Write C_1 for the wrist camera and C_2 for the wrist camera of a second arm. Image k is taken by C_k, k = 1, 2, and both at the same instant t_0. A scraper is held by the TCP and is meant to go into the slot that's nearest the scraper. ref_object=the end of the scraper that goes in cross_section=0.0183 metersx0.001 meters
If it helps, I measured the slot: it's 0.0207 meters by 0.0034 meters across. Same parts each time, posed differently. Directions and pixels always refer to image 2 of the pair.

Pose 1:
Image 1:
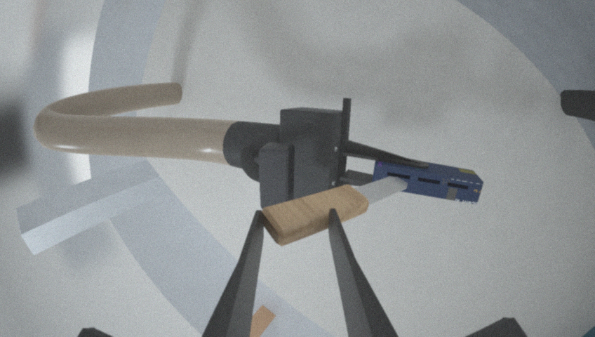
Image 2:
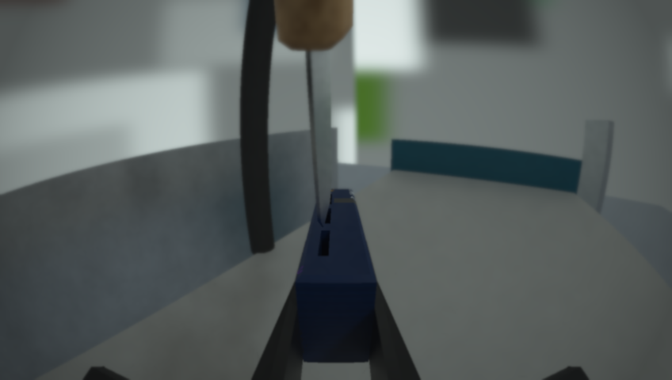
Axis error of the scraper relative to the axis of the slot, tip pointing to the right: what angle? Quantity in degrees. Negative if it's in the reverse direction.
+1

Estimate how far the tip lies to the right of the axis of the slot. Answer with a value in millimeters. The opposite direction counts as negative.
+1

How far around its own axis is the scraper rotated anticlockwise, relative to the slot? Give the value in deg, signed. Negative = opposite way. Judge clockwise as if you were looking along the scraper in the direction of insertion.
-10

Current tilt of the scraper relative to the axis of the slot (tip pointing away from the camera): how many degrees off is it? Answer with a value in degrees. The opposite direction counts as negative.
+32
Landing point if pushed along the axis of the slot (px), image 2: [326, 237]

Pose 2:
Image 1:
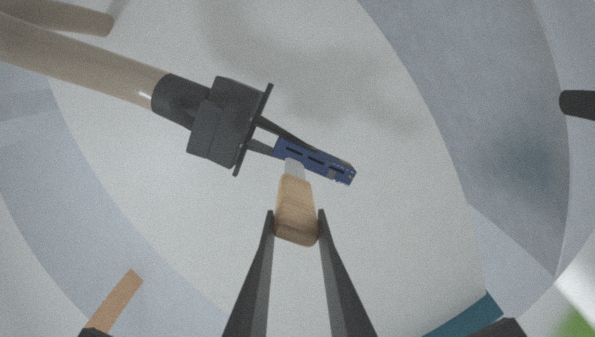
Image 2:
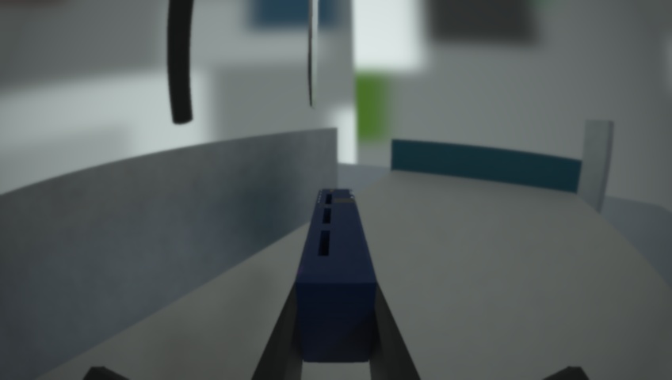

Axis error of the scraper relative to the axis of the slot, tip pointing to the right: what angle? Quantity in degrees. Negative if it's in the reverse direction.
0

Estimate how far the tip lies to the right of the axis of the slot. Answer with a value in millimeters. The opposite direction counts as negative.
-3

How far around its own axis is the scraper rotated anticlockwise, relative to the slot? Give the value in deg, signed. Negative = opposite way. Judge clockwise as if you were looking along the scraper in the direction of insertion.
0

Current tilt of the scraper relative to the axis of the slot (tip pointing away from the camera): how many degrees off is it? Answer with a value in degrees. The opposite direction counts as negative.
0
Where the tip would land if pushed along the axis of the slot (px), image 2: [315, 243]
